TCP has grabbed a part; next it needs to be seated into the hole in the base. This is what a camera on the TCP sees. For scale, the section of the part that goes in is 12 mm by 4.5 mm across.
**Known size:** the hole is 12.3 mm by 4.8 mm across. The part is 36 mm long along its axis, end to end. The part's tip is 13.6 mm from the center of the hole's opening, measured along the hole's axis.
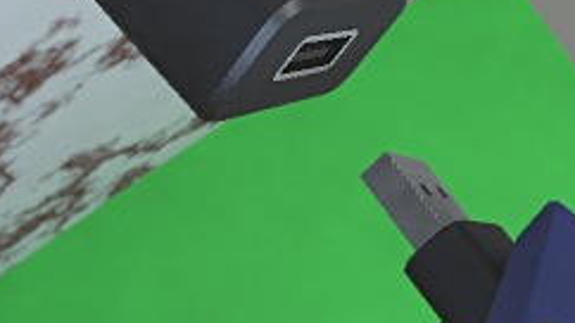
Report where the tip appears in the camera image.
(392, 167)

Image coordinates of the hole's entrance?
(317, 54)

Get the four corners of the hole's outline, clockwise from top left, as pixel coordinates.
(303, 42), (353, 35), (329, 64), (278, 75)

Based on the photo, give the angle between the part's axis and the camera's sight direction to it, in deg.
71.6

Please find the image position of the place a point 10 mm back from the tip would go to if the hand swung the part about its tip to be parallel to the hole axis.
(451, 226)

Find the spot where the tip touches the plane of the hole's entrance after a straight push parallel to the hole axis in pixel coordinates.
(315, 88)

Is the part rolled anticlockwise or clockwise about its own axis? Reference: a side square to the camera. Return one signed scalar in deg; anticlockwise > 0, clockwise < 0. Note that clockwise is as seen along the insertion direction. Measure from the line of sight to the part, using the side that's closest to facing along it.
15.2

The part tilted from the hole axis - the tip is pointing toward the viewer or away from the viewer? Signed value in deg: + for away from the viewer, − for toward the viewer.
8.7

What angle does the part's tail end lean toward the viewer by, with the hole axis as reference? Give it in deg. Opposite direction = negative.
8.7

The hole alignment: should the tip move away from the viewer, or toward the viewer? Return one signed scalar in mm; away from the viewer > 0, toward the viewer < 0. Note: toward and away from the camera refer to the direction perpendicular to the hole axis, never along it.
-9.8

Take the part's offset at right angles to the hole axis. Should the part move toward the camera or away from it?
toward

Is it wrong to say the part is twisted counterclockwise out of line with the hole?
Yes

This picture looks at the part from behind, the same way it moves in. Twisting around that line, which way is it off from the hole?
Clockwise.

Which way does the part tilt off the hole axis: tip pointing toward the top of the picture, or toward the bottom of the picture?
Up

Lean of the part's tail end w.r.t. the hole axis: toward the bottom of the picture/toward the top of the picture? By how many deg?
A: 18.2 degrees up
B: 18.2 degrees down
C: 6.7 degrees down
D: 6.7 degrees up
C
